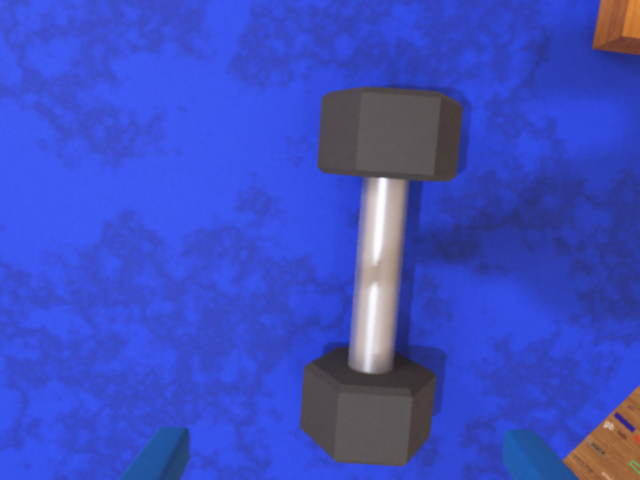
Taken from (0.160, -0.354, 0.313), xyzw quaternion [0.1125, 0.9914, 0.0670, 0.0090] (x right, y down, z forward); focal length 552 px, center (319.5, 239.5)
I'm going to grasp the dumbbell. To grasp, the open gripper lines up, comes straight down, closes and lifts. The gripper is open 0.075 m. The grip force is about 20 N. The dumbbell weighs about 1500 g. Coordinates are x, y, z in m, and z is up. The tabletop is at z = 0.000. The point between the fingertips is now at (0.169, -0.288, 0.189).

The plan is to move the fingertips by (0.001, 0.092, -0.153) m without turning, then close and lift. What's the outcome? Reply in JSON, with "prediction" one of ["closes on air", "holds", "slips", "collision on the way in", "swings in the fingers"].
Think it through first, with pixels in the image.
Open fingertips: (299, 459) and (439, 460)
Their height above the table: 0.036 m
Way in: clear.
Between the pads: nothing. They close 0.004 m to the side of it.
Answer: {"prediction": "closes on air"}
